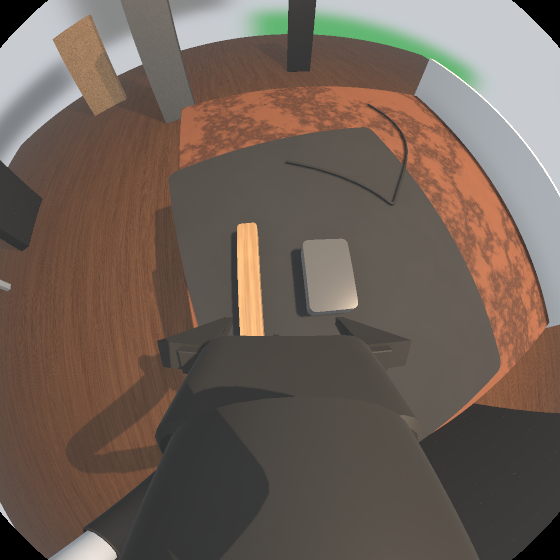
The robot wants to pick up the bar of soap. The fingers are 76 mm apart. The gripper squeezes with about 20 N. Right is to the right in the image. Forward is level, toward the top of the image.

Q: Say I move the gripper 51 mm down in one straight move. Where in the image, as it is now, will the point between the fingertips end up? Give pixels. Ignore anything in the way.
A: [282, 327]

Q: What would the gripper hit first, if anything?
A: Nothing

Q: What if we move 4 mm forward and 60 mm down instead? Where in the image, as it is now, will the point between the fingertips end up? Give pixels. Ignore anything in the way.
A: [282, 324]

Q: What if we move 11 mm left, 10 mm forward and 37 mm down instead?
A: [270, 315]

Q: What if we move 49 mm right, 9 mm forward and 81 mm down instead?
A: [327, 321]

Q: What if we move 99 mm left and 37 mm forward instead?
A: [165, 273]
